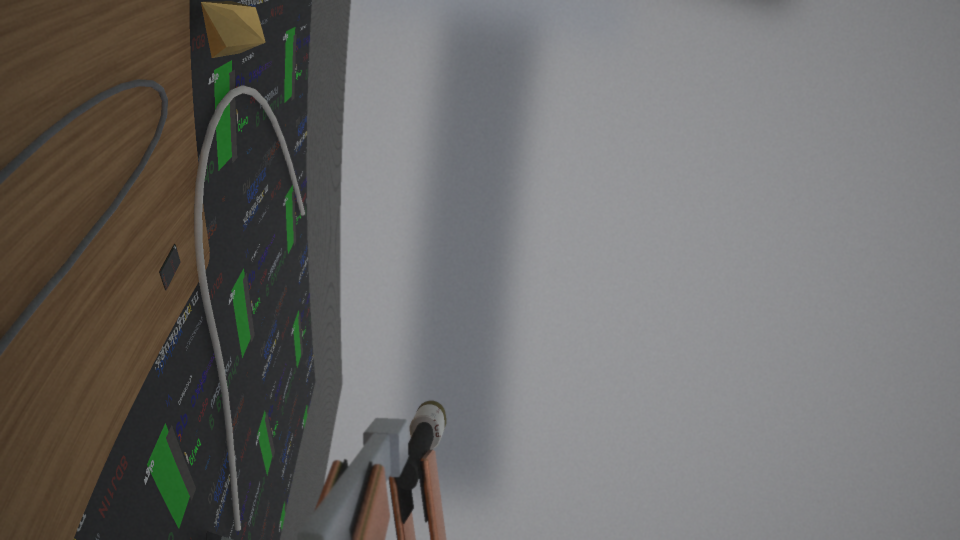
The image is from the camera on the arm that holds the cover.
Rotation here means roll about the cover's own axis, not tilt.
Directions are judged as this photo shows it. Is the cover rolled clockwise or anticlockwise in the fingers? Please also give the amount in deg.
1.4 degrees anticlockwise
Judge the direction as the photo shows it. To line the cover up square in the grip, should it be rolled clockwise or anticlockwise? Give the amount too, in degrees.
1.4 degrees clockwise
